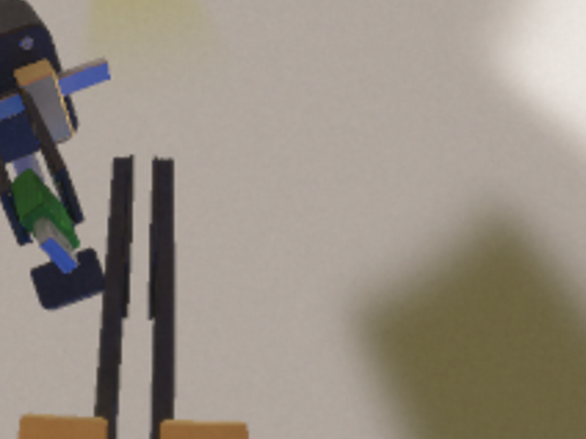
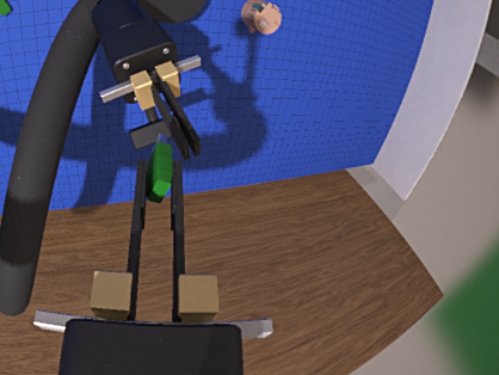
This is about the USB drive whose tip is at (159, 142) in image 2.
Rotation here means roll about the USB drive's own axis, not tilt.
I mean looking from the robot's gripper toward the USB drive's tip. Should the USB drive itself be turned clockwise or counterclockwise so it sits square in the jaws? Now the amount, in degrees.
Counterclockwise, 19°
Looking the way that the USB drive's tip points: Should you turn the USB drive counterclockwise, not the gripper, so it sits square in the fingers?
Yes
